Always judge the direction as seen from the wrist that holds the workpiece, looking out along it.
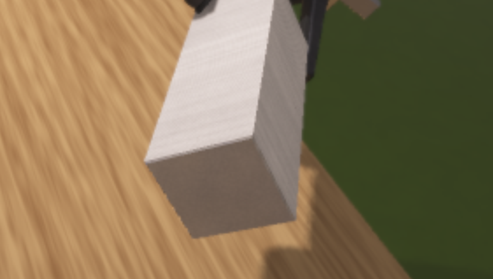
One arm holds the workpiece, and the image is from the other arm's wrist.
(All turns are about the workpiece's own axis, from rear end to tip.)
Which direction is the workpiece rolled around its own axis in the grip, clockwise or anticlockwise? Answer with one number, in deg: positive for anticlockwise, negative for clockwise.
+29
